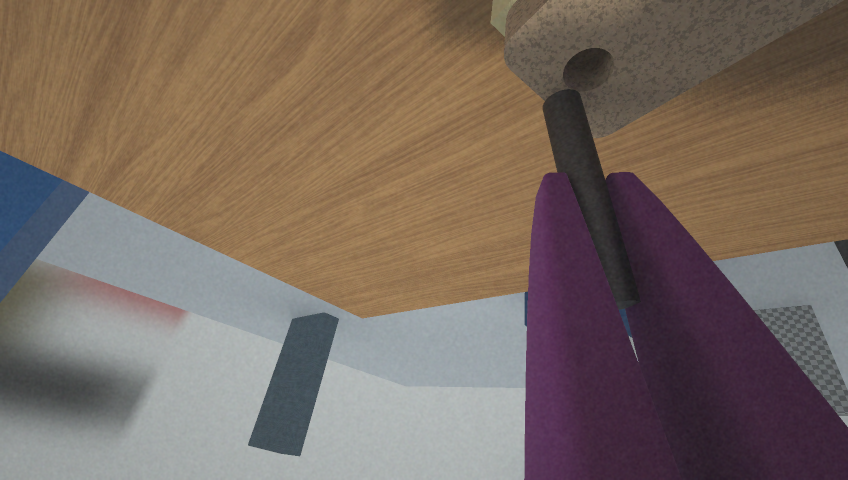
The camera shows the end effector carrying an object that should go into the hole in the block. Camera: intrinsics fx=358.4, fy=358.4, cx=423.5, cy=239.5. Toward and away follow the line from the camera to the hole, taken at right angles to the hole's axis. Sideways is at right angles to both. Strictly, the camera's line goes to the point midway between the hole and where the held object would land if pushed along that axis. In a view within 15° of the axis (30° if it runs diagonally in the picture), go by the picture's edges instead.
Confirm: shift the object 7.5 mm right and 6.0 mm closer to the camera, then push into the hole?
No. Tilt the object's rear end 7.2° left and 12.1° closer to the camera, pivoting on its tip. Then make that move, and slide it straight in.
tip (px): (561, 103)
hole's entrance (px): (587, 70)
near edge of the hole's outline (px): (586, 49)
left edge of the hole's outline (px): (563, 77)
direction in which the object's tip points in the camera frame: [-0.05, -0.92, 0.39]
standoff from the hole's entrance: 3.1 mm
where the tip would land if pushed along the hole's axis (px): (560, 96)
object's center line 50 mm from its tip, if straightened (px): (572, 255)
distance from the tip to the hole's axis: 9.6 mm
